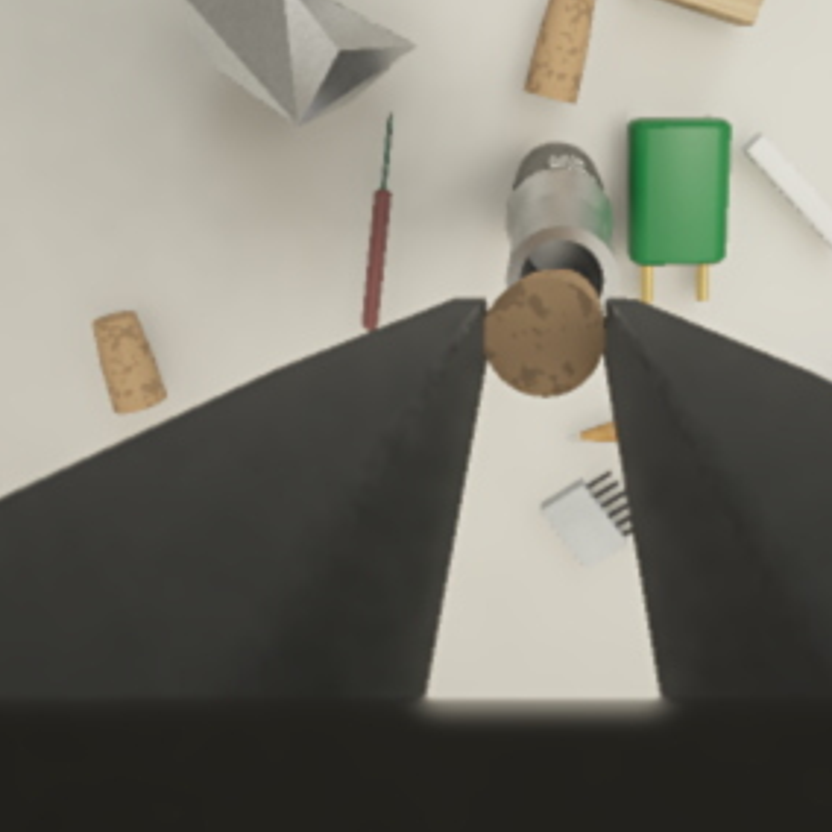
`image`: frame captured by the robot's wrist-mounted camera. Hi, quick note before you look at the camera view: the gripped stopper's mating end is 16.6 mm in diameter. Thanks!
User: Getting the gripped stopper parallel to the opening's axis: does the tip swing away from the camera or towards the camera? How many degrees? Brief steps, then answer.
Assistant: Tip at (560, 305)
30 mm back along its center line: (545, 334)
If it were straight, that would be at (562, 369)
The difference has a component of 34.5 px towards the camera
At about 6.37 px/mm, that's 34.5 / 6.37 = 5.4 mm
Its back end leans asin(5.4 / 30) = 10° that way, so its tip points away from the camera
=> 10° towards
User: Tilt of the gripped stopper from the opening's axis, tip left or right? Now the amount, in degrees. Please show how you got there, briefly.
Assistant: Tip at (560, 305)
30 mm back along its center line: (545, 334)
If it were straight, that would be at (562, 369)
The difference has a component of 15.6 px left
At about 6.83 px/mm, that's 15.6 / 6.83 = 2.3 mm
Its back end leans asin(2.3 / 30) = 4° that way, so its tip points right
=> 4° right
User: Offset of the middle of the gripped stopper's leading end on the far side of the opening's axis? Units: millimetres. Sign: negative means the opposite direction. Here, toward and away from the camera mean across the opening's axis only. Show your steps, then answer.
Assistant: Tip at (560, 305), opening at (562, 280)
Gap along the axis ≈ 12.6 mm
Pushed straight in, it lands at (559, 286)
Its miss has a component of 5.1 px away from the camera
Scale that way ≈ 4.83 px/mm
Offset = 5.1 / 4.83 = 1.1 mm
=> 1.1
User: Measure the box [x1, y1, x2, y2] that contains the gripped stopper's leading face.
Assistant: [523, 269, 597, 342]
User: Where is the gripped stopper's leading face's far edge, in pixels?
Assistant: (561, 342)
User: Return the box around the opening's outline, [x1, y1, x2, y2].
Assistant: [519, 239, 604, 320]
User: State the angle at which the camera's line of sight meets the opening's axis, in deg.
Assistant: 16
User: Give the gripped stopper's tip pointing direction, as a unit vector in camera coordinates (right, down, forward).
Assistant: [0.07, -0.11, 0.99]
